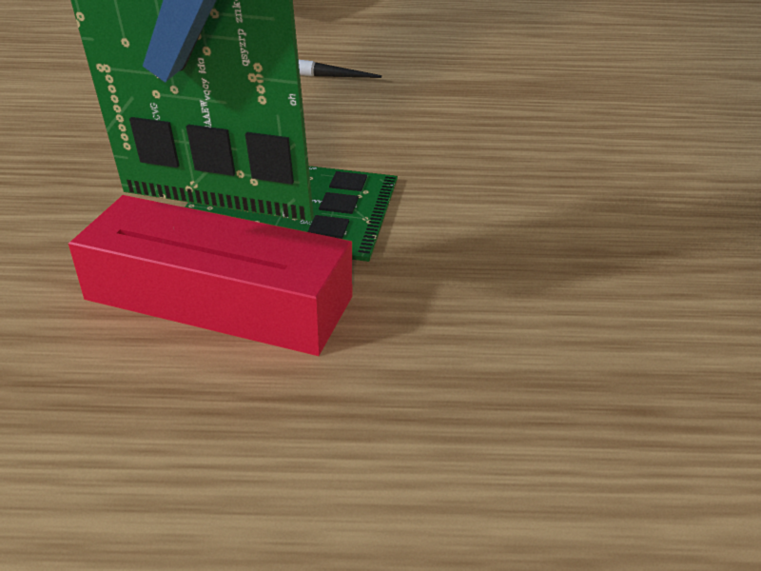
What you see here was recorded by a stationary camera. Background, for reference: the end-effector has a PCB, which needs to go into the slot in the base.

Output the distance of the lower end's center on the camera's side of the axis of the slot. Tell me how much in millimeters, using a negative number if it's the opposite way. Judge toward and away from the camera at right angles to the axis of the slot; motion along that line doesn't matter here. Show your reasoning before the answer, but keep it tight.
Lower end at (215, 205), slot at (199, 248)
Gap along the axis ≈ 19.8 mm
Pushed straight in, it lands at (225, 272)
Its miss has a component of 26.7 px closer to the camera
Scale that way ≈ 2.3 px/mm
Offset = 26.7 / 2.3 = 11.6 mm
So: +11.6
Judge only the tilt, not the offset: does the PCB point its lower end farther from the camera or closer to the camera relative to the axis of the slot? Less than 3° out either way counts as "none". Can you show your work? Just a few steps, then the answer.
Lower end at (215, 205)
30 mm back along its center line: (193, 84)
If it were straight, that would be at (199, 83)
The difference has a component of 0.1 px closer to the camera
At about 1.97 px/mm, that's 0.1 / 1.97 = 0.1 mm
Its top leans asin(0.1 / 30) = 0° that way
So: none
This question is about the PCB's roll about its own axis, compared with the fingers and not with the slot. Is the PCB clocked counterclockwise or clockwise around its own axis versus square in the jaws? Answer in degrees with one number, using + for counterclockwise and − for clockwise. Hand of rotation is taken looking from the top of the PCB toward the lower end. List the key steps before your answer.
Across its lower end, its midline runs from (127, 191) to (310, 219)
Square in the fingers, that would run from (127, 190) to (310, 220)
So it's rolled about 0°
So: 0
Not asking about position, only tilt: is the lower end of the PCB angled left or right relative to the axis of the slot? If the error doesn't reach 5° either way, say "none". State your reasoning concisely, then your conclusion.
Lower end at (215, 205)
30 mm back along its center line: (193, 84)
If it were straight, that would be at (199, 83)
The difference has a component of 6.6 px left
At about 4.87 px/mm, that's 6.6 / 4.87 = 1.4 mm
Its top leans asin(1.4 / 30) = 3° that way, so its lower end points right
So: none
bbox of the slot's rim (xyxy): [116, 229, 287, 269]
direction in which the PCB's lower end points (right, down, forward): [0.03, 0.78, 0.63]
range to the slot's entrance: 20.6 cm
